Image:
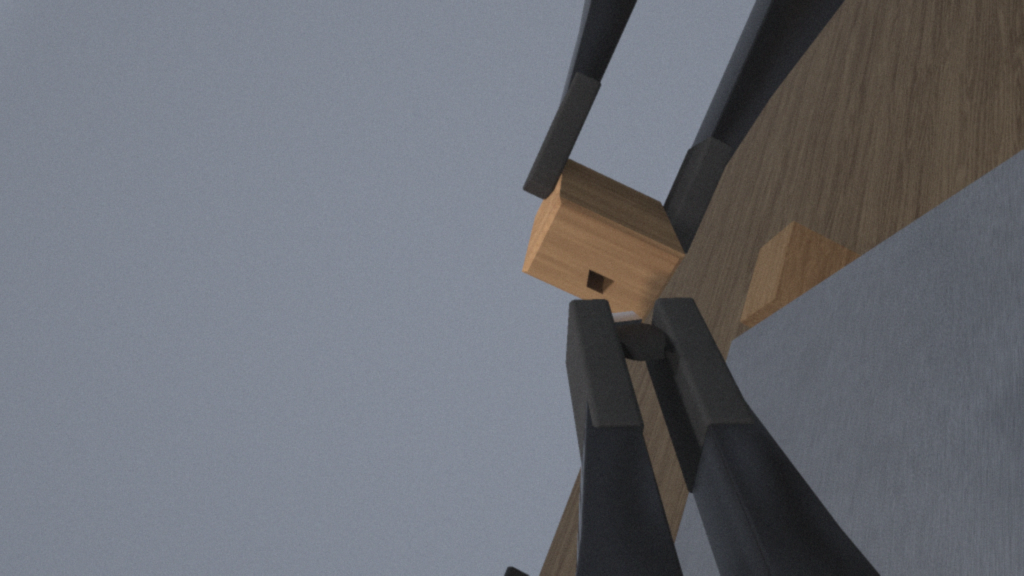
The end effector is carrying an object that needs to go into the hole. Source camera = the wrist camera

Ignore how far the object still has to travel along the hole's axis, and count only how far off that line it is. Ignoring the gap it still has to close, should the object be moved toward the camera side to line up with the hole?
Yes
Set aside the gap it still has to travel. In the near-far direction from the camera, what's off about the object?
It's too far from the camera.
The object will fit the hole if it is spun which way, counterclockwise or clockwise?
clockwise
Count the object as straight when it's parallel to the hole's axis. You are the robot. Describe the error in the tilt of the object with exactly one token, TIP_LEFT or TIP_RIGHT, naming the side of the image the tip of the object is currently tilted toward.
TIP_LEFT
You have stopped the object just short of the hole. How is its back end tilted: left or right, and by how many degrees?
Right, 8°
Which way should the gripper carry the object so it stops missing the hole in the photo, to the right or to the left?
It should carry it to the left.
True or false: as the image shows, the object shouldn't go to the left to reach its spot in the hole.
False
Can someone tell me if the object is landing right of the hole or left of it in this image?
It's landing right of it.
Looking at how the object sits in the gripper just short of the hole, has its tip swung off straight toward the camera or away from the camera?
Its tip has swung 15° away from the camera.
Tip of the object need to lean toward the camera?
Yes
